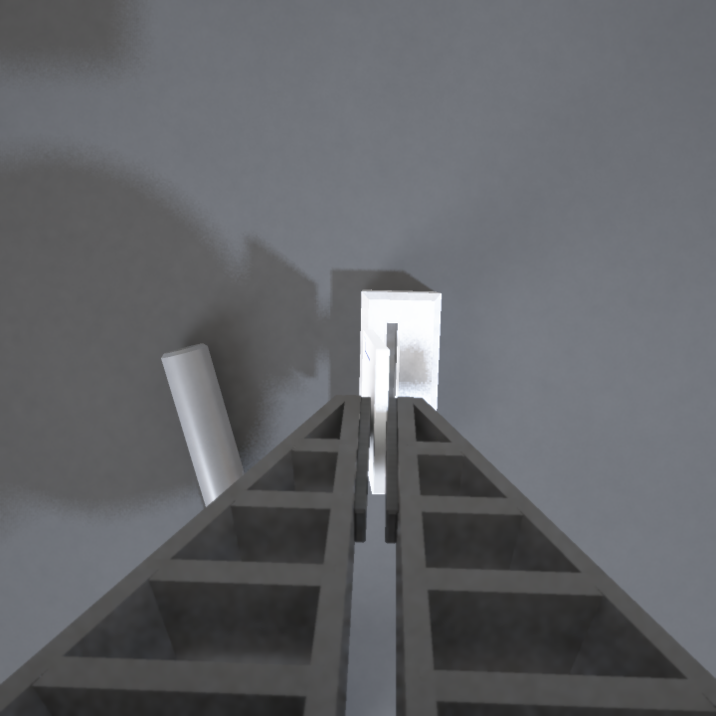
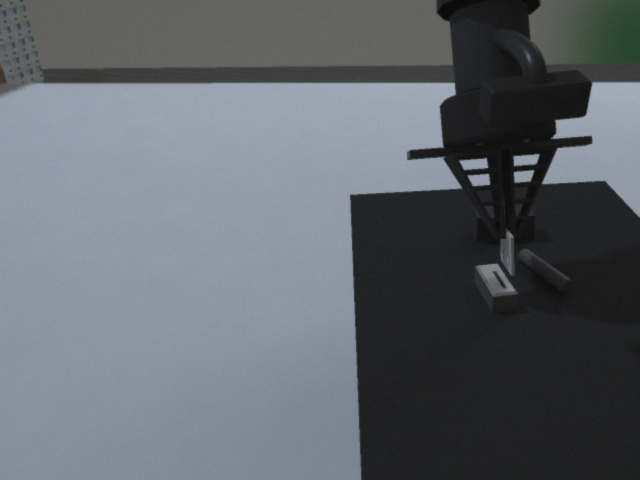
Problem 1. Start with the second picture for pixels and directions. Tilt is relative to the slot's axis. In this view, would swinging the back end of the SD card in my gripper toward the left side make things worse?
Yes
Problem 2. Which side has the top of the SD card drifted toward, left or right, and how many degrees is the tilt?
Left, 4°
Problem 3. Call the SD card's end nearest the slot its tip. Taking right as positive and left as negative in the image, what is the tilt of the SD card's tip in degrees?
4°
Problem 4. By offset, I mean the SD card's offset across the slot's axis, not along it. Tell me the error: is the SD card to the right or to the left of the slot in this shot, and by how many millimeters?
To the right, 4.9 millimeters
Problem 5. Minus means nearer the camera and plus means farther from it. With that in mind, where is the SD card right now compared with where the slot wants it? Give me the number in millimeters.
+2.4 mm
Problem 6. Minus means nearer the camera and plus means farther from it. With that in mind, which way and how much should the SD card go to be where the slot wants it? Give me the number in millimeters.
-2.4 mm
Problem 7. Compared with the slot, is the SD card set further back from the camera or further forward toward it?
Further back
